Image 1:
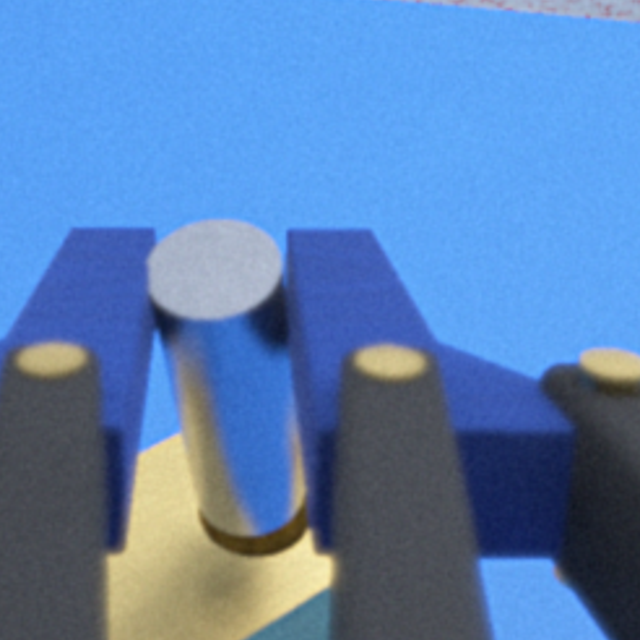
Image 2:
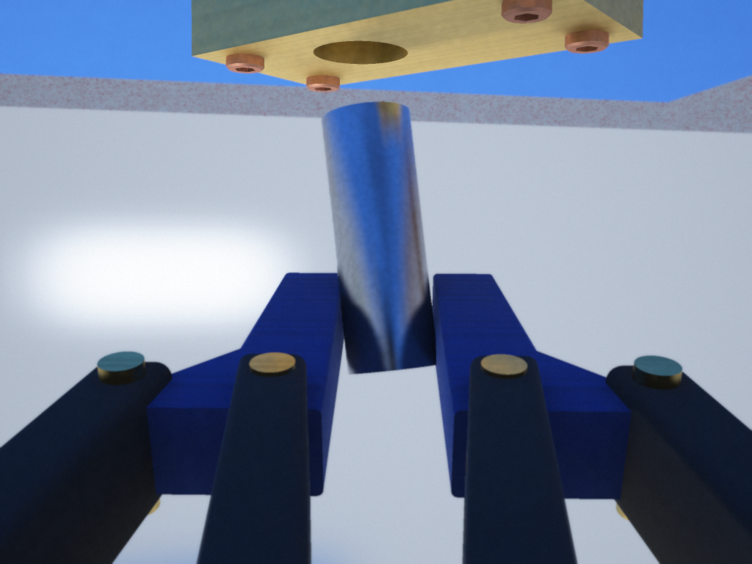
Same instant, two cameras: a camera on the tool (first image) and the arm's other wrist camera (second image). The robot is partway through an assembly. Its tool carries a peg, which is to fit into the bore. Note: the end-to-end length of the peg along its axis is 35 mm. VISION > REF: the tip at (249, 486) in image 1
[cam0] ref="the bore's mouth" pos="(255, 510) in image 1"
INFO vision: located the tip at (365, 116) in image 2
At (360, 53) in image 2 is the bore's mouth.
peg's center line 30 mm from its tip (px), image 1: (219, 305)
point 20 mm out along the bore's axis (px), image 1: (259, 389)
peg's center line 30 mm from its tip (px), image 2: (389, 331)
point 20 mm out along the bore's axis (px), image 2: (359, 192)
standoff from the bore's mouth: 10 mm
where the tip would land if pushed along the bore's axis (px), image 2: (365, 44)
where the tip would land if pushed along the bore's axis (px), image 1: (248, 542)
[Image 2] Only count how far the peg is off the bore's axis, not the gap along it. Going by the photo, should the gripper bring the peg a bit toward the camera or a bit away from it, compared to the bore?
A bit away from the camera, 5 mm.
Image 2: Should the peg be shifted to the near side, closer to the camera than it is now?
No
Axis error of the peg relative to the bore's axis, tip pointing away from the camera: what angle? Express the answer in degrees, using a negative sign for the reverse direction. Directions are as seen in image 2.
8
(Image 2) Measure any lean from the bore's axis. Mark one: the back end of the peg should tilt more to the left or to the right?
left
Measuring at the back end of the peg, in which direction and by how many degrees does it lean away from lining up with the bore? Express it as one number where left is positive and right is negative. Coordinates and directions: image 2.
-6°
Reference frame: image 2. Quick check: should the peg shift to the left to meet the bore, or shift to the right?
It should shift to the left.
